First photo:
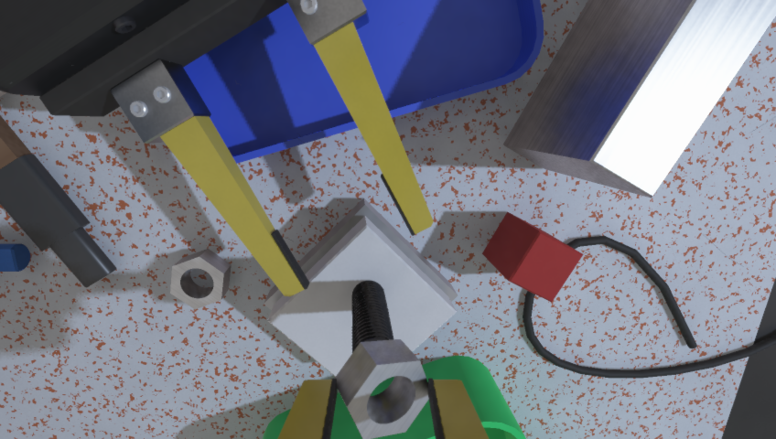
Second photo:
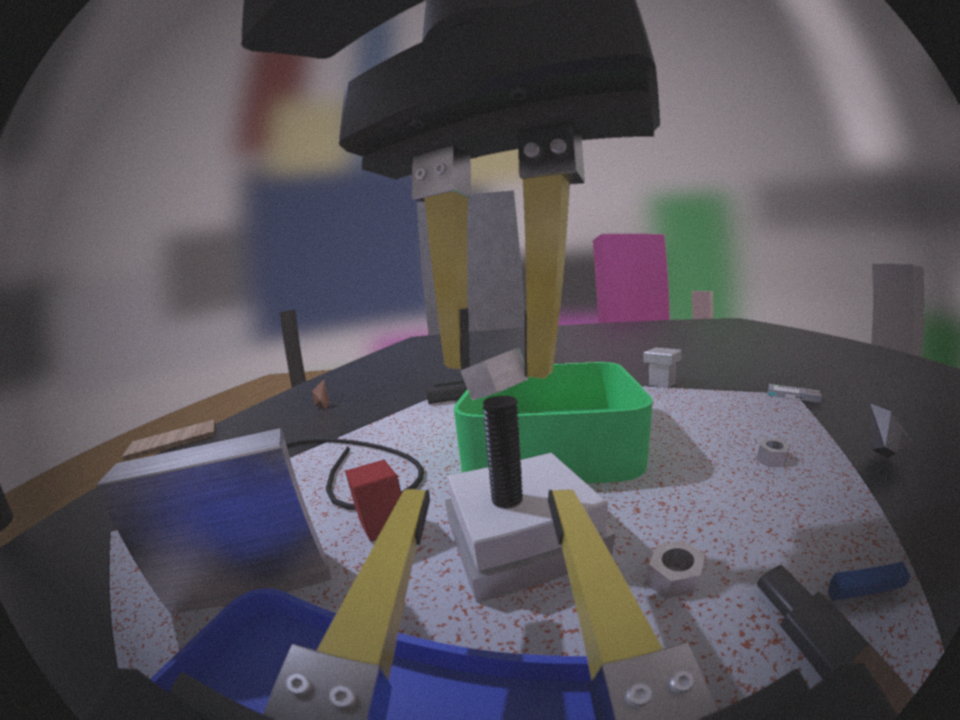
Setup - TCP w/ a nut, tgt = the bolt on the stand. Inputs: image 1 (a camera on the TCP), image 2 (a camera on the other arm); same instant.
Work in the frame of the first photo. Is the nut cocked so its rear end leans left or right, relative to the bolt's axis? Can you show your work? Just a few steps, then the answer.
Leading end at (374, 374)
10 mm back along its center line: (391, 399)
If it were straight, that would be at (376, 401)
The difference has a component of 14.7 px right
At about 4.34 px/mm, that's 14.7 / 4.34 = 3.4 mm
Its rear end leans asin(3.4 / 10) = 20° that way, so its leading end points left
=> Right

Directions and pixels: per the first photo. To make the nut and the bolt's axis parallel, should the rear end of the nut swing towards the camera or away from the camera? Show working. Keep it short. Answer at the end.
Leading end at (374, 374)
10 mm back along its center line: (391, 399)
If it were straight, that would be at (376, 401)
The difference has a component of 1.9 px away from the camera
At about 3.72 px/mm, that's 1.9 / 3.72 = 0.5 mm
Its rear end leans asin(0.5 / 10) = 3° that way, so its leading end points towards the camera
=> Towards

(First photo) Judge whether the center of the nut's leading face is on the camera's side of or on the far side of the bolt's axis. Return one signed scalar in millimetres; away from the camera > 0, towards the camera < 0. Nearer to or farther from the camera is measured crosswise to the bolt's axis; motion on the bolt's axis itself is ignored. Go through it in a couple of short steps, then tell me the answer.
The first photo: leading end at (374, 374), bolt at (374, 359)
The second photo: leading end at (502, 387), bolt at (499, 400)
Let g be the gap along the axis, d the offset away from the first photo's camera, and s the offset to the right in the first photo
s ≈ -0.5 mm
In the first photo it looks 3.6 mm out along the axis: 0.55 g + 0.84 d = 3.6
In the second photo it looks 4.1 mm out along the axis: 0.95 g + 0.28 d + 0.12 s = 4.1
Solving: g = 3.9 mm, d = 1.8 mm
=> 1.8

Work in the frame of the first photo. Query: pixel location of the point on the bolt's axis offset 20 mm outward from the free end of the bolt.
(380, 413)

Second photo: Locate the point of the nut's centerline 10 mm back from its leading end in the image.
(491, 359)

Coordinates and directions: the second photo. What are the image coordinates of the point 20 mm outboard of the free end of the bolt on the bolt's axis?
(494, 339)

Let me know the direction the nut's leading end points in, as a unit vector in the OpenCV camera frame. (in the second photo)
[0.37, 0.93, 0.00]

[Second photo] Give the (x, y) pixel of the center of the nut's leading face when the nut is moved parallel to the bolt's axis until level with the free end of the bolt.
(503, 398)

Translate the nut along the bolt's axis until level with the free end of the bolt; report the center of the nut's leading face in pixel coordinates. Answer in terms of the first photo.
(373, 365)
